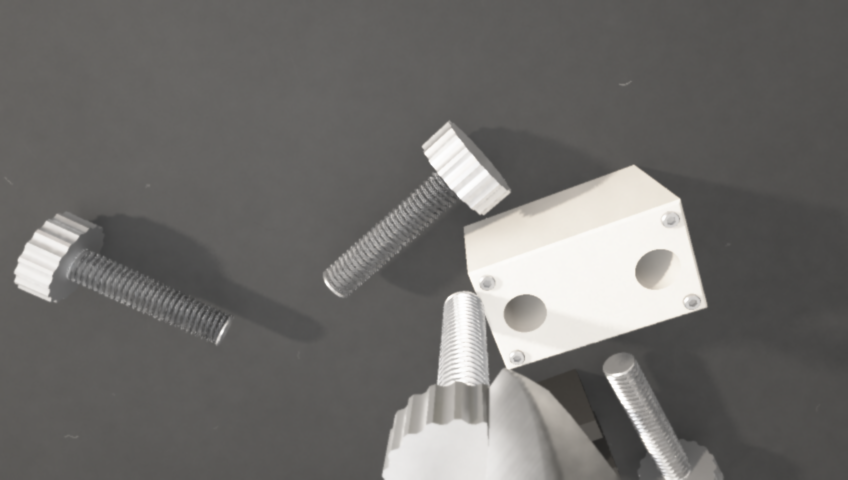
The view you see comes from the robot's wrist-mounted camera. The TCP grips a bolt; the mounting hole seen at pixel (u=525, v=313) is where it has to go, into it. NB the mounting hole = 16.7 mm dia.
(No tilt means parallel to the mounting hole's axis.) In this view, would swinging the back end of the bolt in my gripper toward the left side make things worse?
Yes
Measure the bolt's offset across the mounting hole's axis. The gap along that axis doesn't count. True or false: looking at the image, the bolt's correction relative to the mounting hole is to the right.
True
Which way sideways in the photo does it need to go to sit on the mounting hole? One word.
right
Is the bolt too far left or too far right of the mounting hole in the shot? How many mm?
Left, 22.6 mm
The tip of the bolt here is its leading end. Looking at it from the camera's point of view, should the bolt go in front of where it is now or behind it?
behind
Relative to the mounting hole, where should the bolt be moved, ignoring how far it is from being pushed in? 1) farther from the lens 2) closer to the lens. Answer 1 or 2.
1
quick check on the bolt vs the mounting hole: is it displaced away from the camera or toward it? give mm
toward the camera, 7.3 mm
